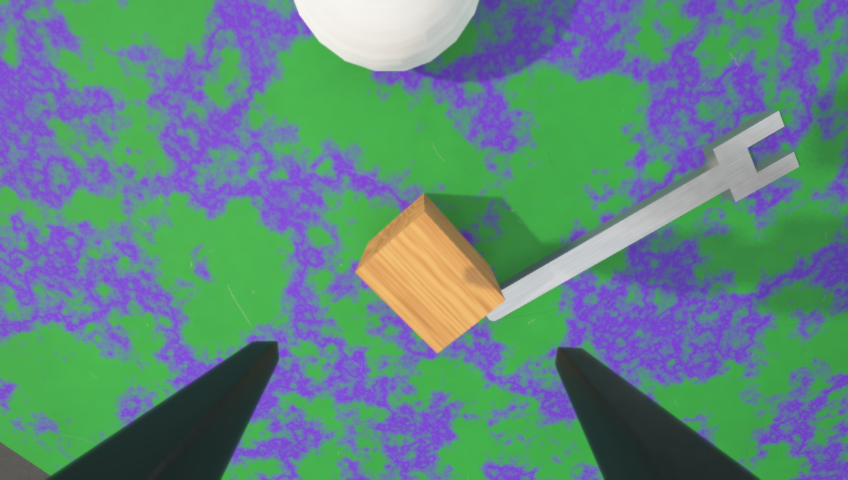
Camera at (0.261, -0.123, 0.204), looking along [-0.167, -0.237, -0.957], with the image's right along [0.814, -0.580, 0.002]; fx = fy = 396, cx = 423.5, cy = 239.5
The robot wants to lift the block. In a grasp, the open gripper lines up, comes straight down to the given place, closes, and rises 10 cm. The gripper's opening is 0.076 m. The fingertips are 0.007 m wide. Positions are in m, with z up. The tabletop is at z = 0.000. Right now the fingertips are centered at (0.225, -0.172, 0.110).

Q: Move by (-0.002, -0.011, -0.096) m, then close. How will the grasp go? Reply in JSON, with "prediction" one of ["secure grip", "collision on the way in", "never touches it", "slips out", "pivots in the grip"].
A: {"prediction": "secure grip"}
